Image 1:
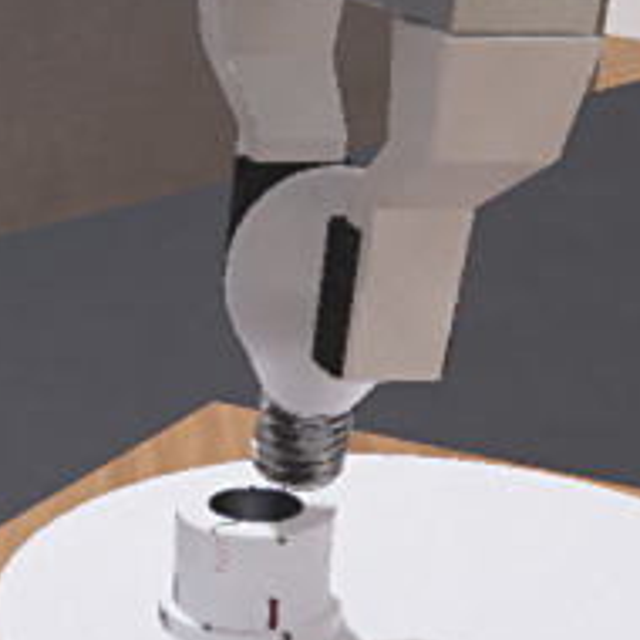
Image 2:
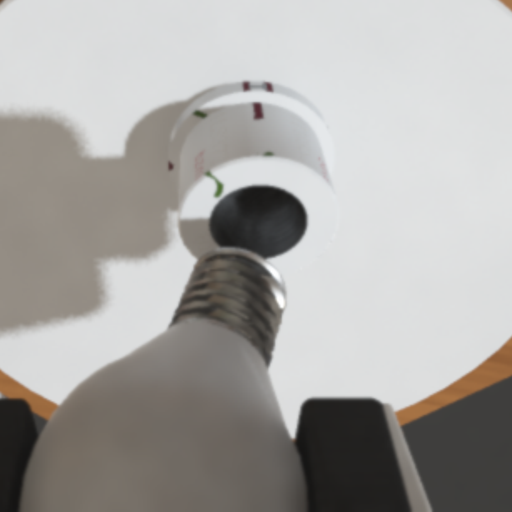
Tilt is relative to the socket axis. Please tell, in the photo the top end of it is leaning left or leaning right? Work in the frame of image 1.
right
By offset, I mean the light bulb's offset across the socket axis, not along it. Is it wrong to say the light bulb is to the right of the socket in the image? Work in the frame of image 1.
No
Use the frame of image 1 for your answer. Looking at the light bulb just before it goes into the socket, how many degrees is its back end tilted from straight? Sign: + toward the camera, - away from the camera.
+17°
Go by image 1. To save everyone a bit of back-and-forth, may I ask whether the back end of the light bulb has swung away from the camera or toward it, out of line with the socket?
Toward
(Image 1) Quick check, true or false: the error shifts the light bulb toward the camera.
True
